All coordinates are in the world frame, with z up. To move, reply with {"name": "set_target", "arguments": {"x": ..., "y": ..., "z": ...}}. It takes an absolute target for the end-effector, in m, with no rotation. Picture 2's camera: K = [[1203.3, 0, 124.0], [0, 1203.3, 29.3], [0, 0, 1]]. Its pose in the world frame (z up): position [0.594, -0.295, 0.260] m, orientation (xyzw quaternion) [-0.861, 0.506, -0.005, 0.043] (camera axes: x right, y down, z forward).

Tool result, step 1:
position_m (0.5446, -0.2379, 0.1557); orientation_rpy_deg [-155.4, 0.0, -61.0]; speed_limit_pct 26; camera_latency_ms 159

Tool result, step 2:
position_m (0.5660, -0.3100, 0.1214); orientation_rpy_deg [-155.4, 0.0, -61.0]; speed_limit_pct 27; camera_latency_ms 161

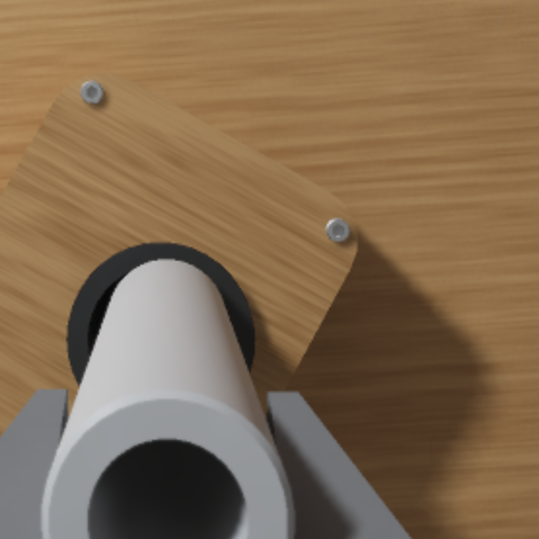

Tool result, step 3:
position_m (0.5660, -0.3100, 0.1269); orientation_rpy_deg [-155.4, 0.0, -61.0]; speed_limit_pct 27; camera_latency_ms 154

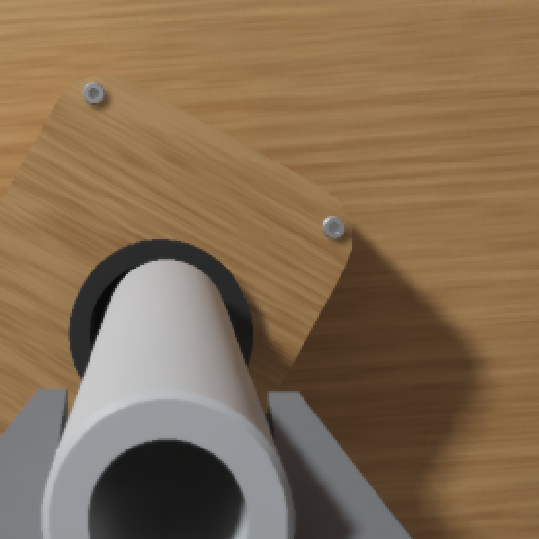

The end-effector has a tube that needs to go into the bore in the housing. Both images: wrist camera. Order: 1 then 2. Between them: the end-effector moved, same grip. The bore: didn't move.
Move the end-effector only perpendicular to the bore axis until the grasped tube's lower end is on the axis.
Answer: {"name": "set_target", "arguments": {"x": 0.5621, "y": -0.3109, "z": 0.1269}}
